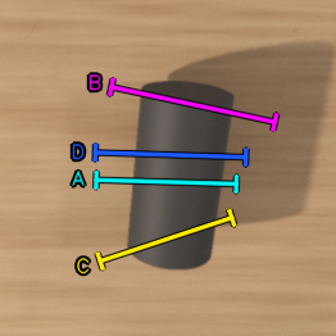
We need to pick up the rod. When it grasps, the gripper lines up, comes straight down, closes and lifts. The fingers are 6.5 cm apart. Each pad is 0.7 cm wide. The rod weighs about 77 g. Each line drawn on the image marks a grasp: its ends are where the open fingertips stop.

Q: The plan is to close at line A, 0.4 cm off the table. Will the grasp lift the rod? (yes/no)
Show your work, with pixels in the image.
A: Open fingertips: (96, 179) and (236, 183)
Way in: clear.
The fingers overlap it by 3.4 cm from their tips.
Width at the pads: 3.8 cm
Once gripped, the pads press on it head-on.
Weight: about 77 g
Center of mass: (177, 174), 1.0 cm horizontally from the middle of where it's gripped
The pads can hold that.
Answer: yes
